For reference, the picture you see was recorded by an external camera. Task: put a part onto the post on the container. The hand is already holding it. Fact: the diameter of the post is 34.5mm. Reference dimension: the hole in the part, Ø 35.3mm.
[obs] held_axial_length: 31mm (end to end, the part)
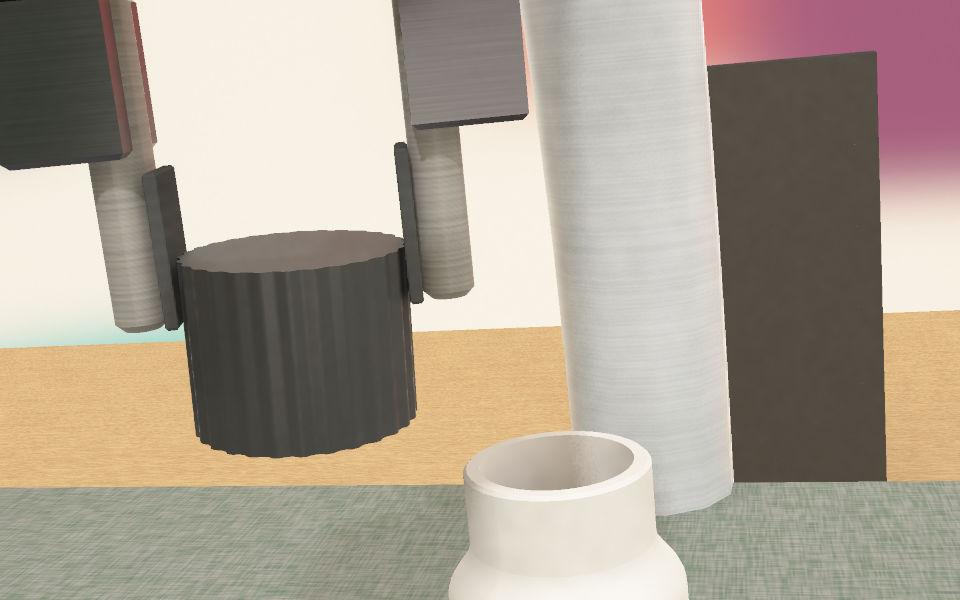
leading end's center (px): [307, 418]
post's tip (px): [556, 461]
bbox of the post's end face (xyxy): [466, 431, 647, 495]
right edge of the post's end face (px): [645, 450]
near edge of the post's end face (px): [570, 494]
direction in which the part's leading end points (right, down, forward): [0.05, 0.97, 0.22]
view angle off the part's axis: 72°
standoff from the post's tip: 12 mm
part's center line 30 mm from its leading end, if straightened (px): [286, 255]

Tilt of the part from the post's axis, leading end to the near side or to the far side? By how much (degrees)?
far side, 2°

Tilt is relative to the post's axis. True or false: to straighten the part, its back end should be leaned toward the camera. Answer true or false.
false

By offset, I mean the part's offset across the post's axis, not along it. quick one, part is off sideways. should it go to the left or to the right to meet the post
to the right

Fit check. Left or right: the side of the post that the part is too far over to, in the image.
Left
